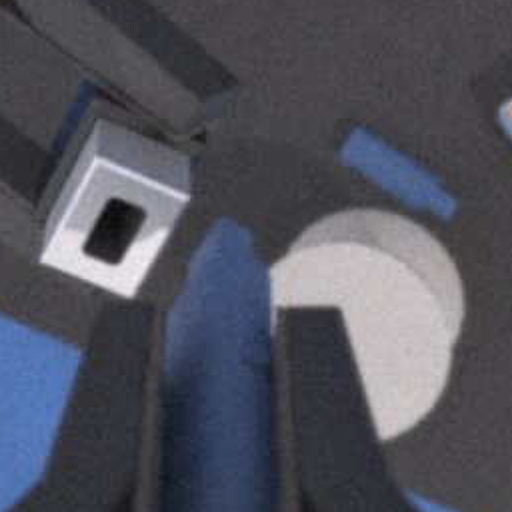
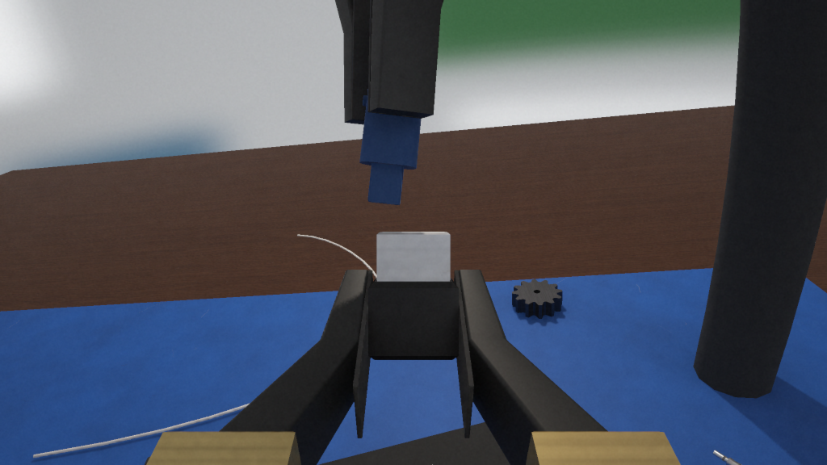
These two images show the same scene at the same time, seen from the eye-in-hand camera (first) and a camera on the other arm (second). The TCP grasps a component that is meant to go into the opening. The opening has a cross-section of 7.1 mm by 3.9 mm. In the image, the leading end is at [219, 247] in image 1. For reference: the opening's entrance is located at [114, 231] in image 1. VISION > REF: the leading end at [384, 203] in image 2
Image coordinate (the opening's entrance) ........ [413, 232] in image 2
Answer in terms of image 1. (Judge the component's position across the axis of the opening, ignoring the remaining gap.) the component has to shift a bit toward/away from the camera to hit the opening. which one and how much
away, 2 mm

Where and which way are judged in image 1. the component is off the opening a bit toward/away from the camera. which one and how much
toward, 2 mm

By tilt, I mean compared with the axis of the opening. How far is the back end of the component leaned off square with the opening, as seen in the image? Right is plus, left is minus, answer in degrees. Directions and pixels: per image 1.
-2°

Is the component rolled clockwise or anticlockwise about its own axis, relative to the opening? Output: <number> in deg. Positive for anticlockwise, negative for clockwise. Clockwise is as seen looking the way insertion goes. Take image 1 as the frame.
-1

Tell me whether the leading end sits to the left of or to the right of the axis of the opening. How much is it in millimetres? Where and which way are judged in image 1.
right, 11 mm

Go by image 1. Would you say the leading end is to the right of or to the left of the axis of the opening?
right

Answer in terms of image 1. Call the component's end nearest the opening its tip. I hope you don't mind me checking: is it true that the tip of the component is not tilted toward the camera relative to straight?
No

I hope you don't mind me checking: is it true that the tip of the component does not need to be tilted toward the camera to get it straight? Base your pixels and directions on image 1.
Yes

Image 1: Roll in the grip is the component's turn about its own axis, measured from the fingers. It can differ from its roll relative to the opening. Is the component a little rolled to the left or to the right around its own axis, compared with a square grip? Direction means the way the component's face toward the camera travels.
right

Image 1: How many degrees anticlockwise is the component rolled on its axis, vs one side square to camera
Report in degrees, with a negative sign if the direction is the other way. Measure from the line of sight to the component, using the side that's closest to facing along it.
-28

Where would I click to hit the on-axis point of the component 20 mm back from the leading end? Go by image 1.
[218, 392]

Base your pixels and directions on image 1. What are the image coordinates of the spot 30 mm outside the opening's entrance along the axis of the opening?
[99, 424]

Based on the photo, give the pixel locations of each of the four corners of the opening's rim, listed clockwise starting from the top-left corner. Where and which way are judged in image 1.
[111, 197], [146, 212], [116, 265], [82, 251]

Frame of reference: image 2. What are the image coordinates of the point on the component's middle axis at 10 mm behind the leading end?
[388, 157]

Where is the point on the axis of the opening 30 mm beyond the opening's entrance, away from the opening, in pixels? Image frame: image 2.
[413, 80]

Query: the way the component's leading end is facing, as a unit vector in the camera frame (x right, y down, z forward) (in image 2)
[-0.11, 0.99, 0.01]

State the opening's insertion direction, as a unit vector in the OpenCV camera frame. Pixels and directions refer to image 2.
[0.00, 1.00, 0.01]

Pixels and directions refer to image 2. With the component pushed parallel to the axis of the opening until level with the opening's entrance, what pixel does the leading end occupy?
[384, 231]

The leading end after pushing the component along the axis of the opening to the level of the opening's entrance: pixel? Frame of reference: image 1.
[217, 216]

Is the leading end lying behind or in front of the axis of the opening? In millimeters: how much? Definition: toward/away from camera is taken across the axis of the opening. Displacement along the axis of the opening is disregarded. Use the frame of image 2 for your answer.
behind, 9 mm
